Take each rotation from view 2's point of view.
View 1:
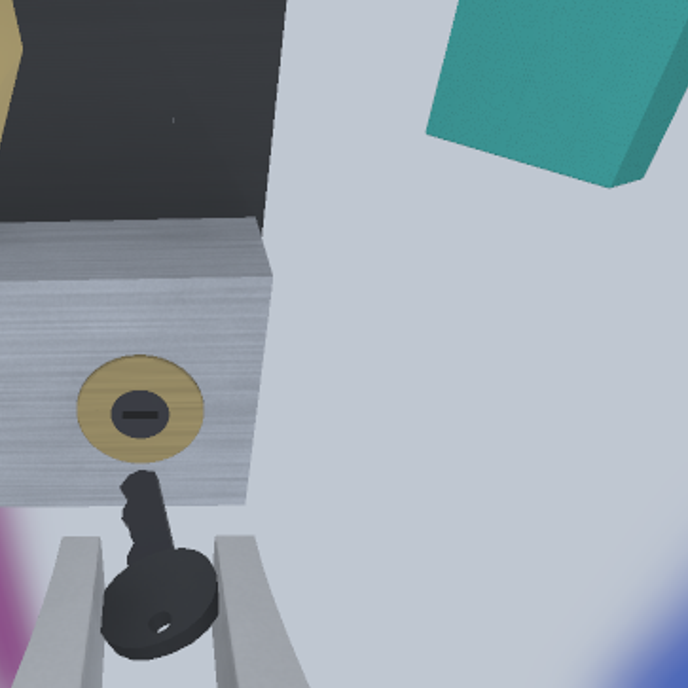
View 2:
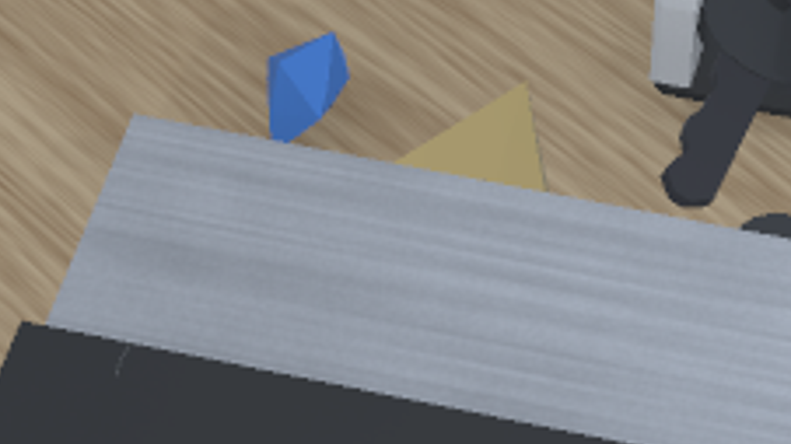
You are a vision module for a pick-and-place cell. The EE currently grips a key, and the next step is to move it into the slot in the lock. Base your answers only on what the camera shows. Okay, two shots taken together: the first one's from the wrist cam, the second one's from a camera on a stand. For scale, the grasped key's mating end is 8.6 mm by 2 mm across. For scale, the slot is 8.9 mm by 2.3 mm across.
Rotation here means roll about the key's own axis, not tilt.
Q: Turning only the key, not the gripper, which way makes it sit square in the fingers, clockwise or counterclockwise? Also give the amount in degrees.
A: Counterclockwise, 23.2°
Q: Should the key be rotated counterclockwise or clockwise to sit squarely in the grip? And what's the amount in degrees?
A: Counterclockwise, 23.2°
